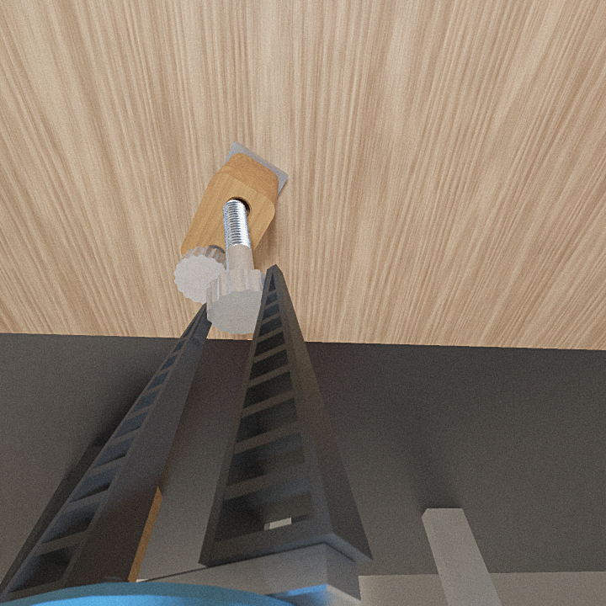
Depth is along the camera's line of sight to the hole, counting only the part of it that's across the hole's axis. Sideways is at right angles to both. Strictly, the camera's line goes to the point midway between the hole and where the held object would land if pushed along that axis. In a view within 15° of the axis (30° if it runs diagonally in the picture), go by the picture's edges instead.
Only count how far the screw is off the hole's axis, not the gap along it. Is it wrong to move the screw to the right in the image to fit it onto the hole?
No
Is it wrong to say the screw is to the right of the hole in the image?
Yes
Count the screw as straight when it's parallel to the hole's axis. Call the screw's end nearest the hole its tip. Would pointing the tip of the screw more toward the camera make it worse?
Yes
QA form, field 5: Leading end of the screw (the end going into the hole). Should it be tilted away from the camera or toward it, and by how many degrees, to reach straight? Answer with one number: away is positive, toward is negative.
10°
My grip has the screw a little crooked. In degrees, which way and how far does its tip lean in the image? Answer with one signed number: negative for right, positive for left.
17°
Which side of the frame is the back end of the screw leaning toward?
Right
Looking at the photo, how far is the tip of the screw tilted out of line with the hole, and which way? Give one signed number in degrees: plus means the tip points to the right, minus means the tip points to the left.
-17°
